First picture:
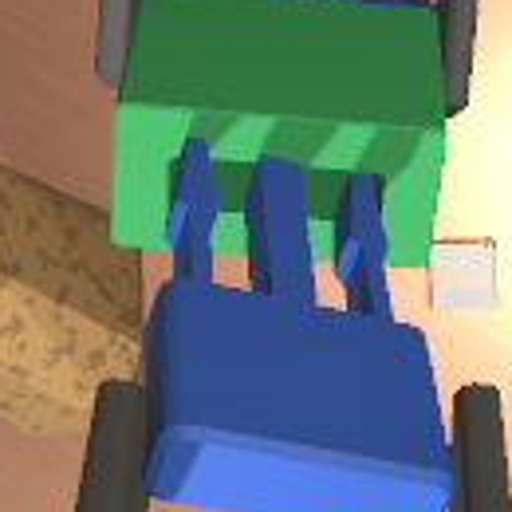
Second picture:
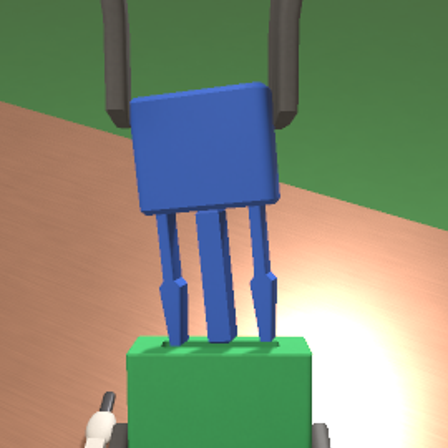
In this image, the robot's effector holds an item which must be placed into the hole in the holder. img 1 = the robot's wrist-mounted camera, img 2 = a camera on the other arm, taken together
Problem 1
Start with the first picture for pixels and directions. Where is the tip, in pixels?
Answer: [271, 178]
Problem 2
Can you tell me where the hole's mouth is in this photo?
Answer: [276, 190]
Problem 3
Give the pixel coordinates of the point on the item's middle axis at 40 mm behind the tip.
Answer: [295, 422]
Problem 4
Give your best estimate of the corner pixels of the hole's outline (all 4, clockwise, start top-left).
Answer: [168, 155], [387, 173], [380, 224], [165, 207]
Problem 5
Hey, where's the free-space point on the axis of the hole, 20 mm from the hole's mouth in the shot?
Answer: [269, 301]
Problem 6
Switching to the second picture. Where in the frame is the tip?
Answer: [223, 340]
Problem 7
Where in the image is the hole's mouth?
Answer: [220, 344]
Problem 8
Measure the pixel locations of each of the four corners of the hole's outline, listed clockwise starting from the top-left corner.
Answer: [163, 340], [277, 340], [280, 347], [160, 347]
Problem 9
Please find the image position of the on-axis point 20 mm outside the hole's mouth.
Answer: [220, 247]
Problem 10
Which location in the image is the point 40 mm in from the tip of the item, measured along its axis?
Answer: [203, 140]
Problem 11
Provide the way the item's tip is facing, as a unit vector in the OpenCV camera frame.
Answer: [0.09, 0.98, 0.17]
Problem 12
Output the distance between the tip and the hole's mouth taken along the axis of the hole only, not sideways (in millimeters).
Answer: 1 mm
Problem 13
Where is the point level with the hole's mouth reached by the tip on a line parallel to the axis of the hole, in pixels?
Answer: [223, 346]
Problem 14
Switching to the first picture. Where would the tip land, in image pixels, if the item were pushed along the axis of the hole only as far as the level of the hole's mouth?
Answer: [271, 172]
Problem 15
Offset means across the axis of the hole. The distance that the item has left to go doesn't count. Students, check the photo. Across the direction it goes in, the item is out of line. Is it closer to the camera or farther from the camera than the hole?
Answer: Closer
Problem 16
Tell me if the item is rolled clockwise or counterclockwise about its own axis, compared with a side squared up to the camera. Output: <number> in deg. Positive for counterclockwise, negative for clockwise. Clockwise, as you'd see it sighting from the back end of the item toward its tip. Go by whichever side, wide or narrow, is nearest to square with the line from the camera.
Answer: -22
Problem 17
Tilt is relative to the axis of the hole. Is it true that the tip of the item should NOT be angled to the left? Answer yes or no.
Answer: yes
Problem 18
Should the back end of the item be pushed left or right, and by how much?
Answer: Left, 5°
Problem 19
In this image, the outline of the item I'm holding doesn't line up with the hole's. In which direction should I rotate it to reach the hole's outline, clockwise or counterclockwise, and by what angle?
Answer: Counterclockwise, 13°.
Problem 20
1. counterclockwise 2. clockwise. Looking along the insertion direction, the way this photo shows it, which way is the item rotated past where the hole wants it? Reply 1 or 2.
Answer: 2
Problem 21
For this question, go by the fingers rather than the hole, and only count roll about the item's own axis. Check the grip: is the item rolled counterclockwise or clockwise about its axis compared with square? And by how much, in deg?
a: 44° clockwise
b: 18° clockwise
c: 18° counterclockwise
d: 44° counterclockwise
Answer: b
